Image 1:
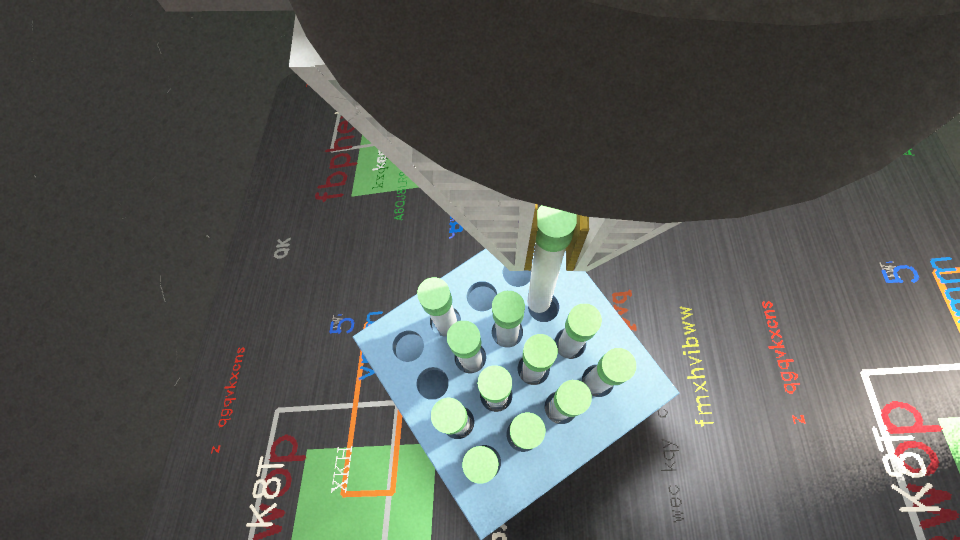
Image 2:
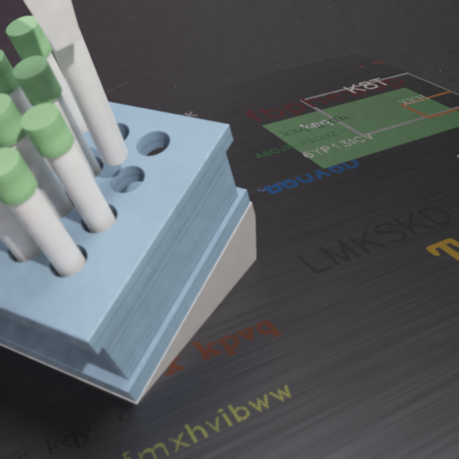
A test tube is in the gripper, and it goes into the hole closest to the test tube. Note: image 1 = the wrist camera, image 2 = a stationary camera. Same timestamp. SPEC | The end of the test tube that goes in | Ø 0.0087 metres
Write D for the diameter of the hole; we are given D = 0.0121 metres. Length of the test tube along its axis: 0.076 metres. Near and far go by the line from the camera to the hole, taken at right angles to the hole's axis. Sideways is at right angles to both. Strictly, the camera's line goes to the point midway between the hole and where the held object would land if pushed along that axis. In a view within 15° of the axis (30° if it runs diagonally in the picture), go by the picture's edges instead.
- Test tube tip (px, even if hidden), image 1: (538, 302)
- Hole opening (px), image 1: (543, 306)
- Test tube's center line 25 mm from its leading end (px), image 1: (543, 281)
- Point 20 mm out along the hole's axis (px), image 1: (547, 293)
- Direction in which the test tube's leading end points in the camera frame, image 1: [0.03, 0.33, 0.94]
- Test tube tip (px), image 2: (115, 157)
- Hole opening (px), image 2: (127, 179)
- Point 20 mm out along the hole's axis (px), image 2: (105, 134)
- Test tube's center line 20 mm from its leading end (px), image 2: (94, 108)
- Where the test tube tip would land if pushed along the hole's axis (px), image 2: (124, 175)
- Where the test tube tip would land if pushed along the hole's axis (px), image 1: (537, 307)

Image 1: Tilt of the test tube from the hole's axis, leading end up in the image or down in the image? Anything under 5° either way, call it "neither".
neither

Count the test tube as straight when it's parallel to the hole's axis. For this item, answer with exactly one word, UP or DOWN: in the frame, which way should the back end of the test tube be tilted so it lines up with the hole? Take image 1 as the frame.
DOWN

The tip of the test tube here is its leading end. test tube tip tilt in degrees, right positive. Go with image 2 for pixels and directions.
-3
